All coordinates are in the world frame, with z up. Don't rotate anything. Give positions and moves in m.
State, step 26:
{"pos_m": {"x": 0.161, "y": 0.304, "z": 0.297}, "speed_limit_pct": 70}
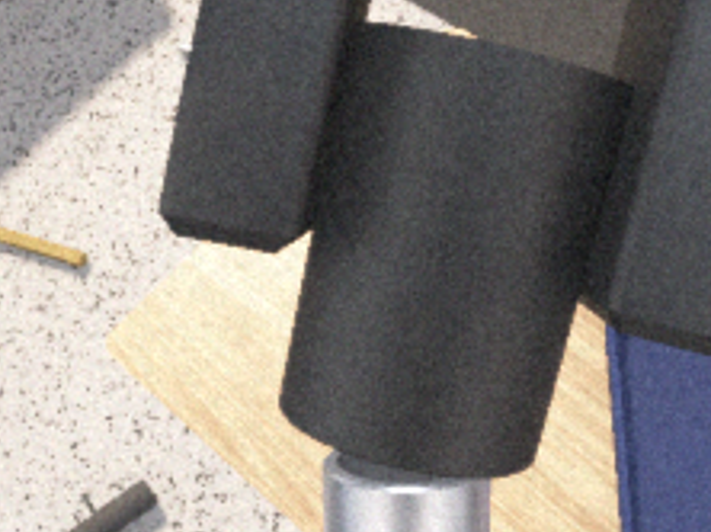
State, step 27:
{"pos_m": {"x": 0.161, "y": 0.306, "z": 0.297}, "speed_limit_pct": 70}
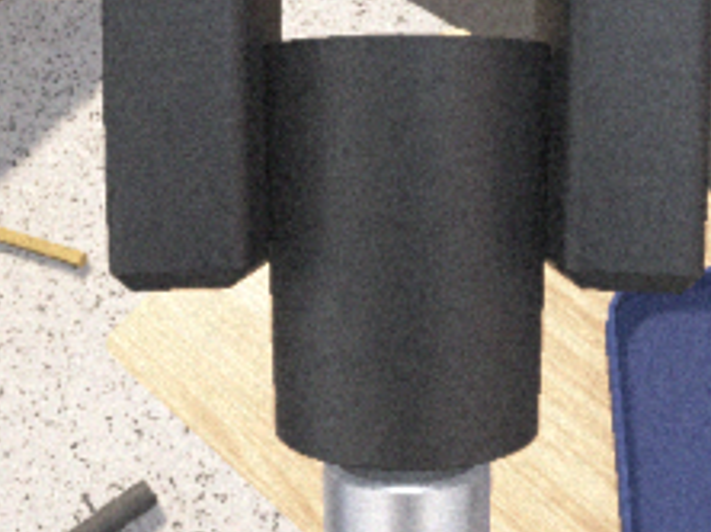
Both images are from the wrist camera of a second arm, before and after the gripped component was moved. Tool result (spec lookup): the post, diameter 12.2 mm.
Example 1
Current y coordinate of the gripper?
0.306
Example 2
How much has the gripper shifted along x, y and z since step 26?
{"x": 0.000, "y": 0.002, "z": 0.000}
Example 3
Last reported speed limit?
70%
